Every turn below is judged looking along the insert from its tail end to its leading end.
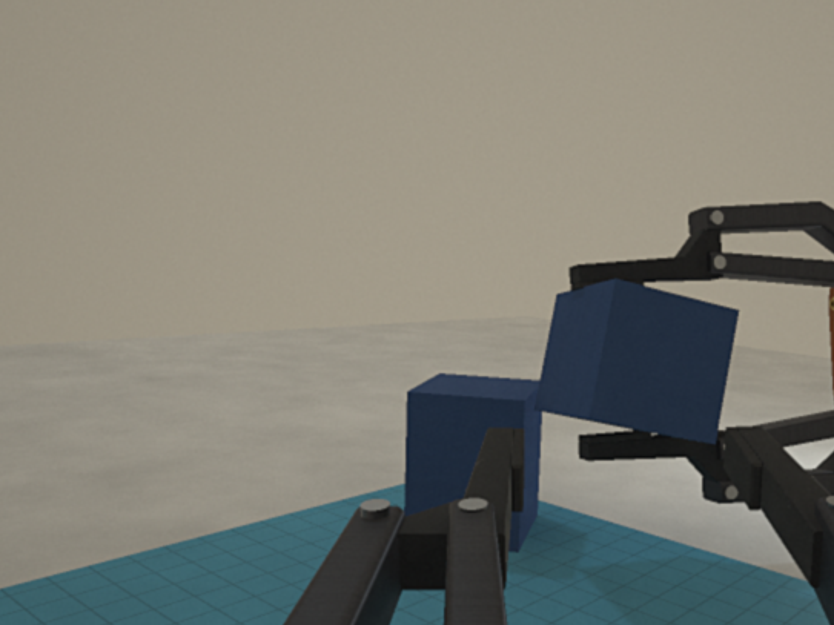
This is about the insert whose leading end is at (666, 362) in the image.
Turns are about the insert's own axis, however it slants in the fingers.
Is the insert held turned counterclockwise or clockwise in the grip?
Counterclockwise
